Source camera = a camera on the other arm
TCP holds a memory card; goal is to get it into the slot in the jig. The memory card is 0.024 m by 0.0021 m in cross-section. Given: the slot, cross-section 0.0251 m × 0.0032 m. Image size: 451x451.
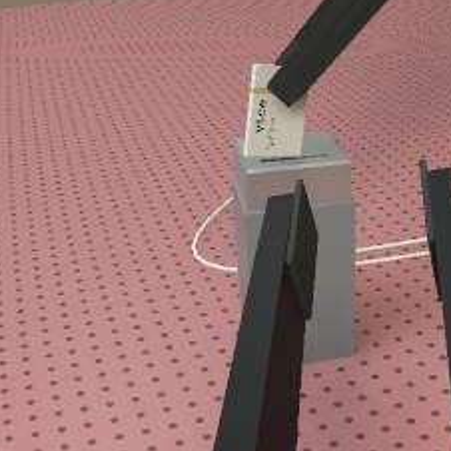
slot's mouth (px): (295, 157)
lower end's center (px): (272, 156)
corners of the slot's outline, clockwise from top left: (260, 158), (327, 152), (329, 155), (262, 161)
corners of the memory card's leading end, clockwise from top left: (243, 155), (296, 155), (300, 156), (246, 156)
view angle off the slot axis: 69°
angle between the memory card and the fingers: 34°
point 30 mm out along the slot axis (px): (293, 78)
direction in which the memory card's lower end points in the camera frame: [-0.12, 0.99, 0.06]
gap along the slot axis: 4.6 mm
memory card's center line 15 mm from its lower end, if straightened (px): (271, 115)
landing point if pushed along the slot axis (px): (273, 168)
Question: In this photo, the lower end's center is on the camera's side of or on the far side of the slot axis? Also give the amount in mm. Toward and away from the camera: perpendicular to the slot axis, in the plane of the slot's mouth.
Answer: camera's side, 10.4 mm
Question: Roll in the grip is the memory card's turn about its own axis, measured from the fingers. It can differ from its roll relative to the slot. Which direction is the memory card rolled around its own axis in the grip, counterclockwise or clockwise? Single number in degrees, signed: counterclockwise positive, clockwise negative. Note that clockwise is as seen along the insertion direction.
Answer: 27
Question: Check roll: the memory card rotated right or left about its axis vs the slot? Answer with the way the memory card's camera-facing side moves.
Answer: right
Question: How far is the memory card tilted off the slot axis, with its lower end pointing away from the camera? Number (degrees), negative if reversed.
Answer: -13
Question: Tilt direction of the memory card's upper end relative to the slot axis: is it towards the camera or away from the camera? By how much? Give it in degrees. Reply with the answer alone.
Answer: away, 13°
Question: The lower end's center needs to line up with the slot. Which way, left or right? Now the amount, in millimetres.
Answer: right, 8.1 mm
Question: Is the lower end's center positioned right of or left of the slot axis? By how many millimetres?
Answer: left, 8.1 mm
